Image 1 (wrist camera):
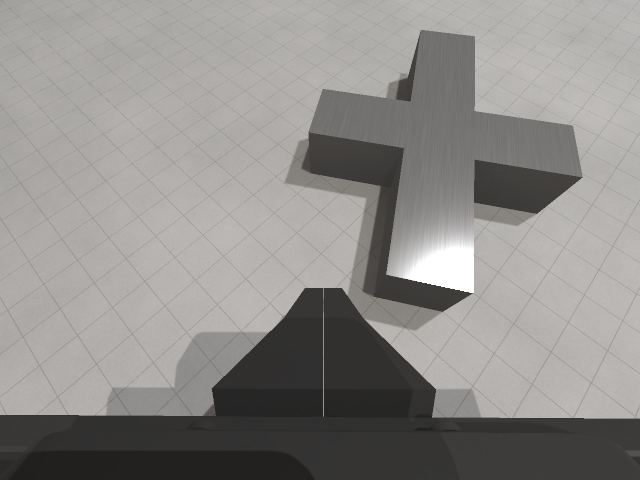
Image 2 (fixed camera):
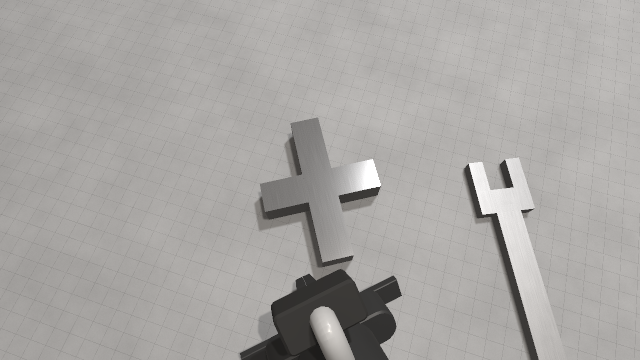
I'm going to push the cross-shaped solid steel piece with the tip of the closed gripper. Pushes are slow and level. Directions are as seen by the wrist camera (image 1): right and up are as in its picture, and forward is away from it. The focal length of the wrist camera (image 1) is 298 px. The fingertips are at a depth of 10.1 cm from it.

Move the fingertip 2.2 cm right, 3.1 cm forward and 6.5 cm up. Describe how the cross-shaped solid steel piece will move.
It slides, and turns clockwise by about 10° (seen from above).
